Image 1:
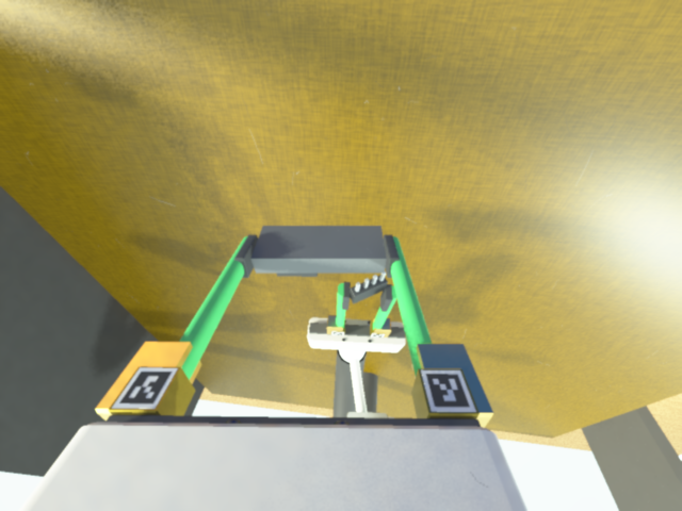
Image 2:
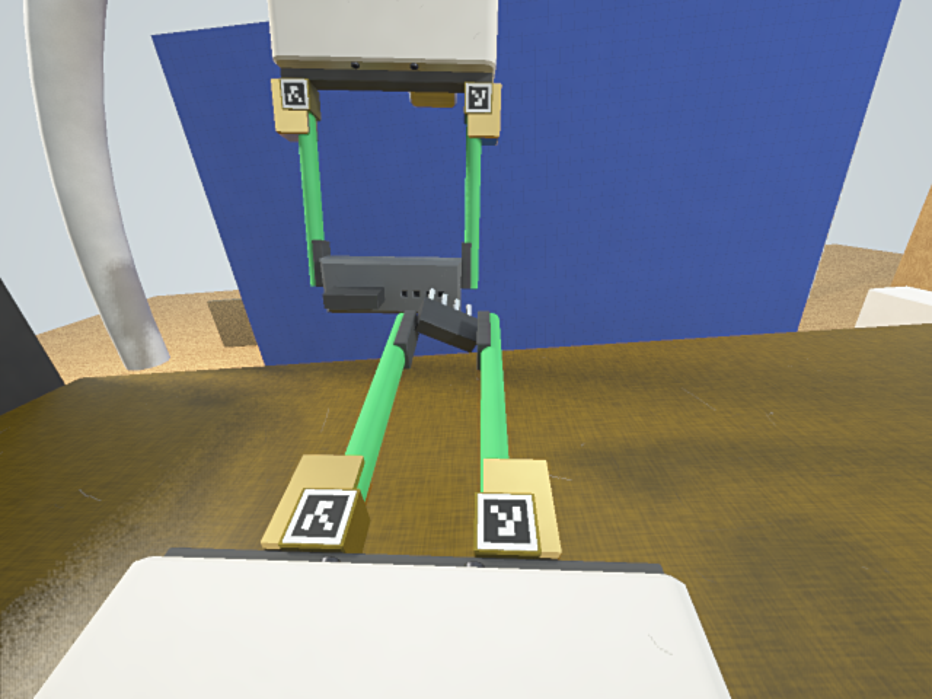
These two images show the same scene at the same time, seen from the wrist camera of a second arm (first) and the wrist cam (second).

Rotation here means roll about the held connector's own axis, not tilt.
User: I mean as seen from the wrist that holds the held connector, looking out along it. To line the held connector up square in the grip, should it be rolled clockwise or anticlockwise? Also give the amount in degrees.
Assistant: Anticlockwise, 27°
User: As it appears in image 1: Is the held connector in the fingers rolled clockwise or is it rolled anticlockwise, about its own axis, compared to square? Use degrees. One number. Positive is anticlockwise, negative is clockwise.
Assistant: 27
